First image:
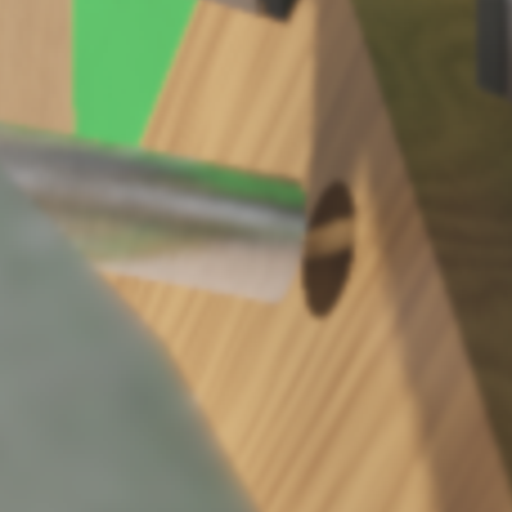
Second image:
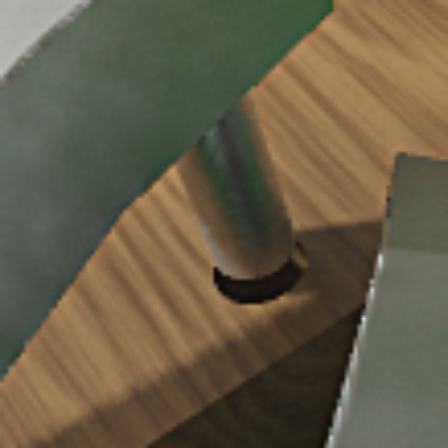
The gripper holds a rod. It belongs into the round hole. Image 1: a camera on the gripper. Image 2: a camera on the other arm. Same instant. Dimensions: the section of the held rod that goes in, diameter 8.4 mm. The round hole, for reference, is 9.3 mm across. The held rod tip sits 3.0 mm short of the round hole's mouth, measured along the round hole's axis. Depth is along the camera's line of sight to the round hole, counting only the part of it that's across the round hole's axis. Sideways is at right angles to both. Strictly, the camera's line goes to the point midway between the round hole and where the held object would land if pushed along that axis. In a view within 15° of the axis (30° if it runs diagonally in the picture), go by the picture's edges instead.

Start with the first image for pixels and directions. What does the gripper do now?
Swing the rod's back end 2° nearer to the camera, pivoting on its tip. Then guide it straight in.
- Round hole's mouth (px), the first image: (328, 249)
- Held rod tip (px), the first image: (283, 238)
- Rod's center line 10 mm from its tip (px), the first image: (134, 210)
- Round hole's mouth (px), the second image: (259, 267)
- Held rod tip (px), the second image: (254, 246)
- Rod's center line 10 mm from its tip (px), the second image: (228, 174)
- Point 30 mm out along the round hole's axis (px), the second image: (166, 41)
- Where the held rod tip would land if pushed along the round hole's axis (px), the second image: (262, 265)
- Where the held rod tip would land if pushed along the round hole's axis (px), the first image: (327, 246)

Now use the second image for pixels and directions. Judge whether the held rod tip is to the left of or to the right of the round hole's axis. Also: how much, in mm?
0 mm
